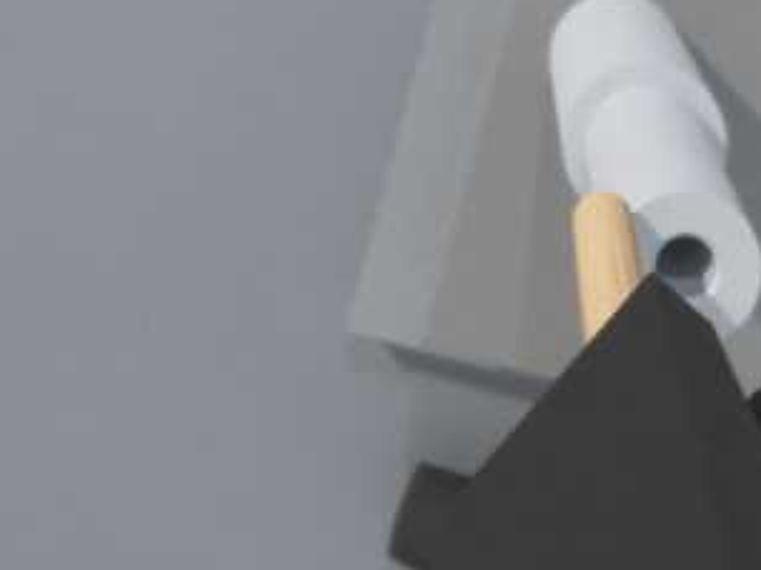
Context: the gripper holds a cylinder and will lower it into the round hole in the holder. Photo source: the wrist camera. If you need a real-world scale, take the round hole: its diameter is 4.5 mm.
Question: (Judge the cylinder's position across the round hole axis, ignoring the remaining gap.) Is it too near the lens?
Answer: Yes
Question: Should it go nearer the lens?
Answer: No
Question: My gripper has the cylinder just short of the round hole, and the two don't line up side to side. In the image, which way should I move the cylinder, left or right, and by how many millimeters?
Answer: Right, 5 mm
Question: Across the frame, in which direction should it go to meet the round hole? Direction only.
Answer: right
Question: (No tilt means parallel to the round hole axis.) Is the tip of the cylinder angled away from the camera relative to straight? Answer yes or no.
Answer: no
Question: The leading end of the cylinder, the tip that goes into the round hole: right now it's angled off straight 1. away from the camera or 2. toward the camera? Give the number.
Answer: 2
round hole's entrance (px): x=686, y=269
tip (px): x=602, y=220
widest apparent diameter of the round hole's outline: 63 px
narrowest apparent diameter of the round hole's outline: 61 px
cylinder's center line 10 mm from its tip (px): x=612, y=286
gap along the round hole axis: 1 mm
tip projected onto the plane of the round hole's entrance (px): x=601, y=214
